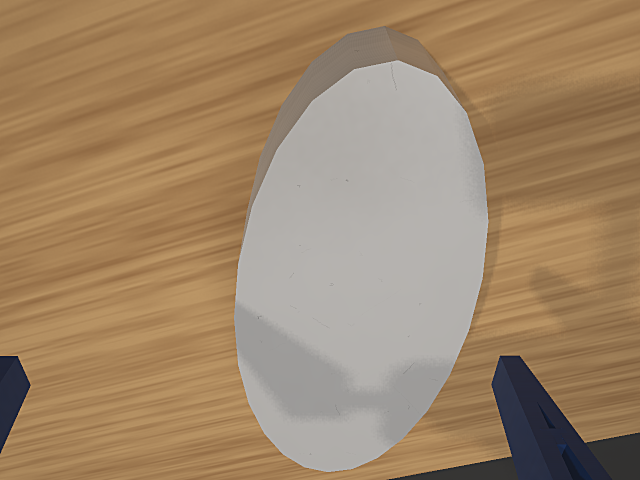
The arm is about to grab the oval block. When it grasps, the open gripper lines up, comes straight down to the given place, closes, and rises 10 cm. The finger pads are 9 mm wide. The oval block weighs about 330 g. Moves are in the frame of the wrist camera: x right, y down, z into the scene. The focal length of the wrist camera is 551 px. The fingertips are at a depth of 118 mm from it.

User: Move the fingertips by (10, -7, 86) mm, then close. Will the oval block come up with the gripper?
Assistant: No

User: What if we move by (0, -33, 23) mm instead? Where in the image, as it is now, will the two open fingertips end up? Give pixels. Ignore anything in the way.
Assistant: (72, 219) and (467, 220)

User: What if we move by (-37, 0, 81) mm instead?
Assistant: (44, 317) and (324, 317)
